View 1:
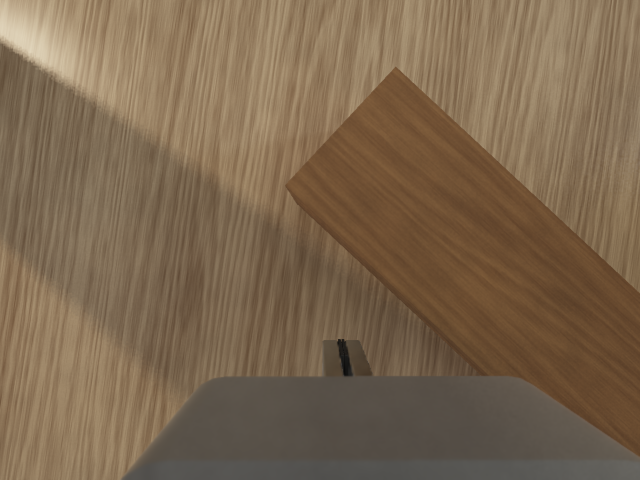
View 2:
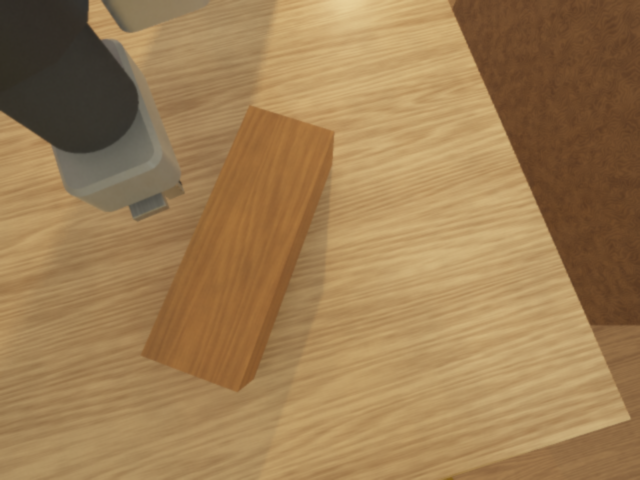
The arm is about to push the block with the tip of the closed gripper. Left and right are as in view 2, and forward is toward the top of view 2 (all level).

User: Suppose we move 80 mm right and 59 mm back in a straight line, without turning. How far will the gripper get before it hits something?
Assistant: About 31 mm
